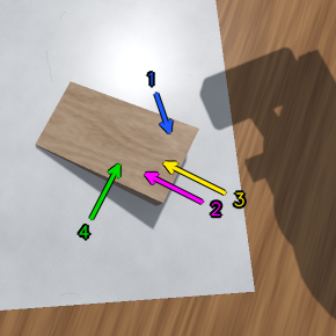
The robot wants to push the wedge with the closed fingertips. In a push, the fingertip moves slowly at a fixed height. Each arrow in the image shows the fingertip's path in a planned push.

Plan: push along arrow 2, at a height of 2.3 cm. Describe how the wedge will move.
It slides, and turns clockwise by about 15° (seen from above).
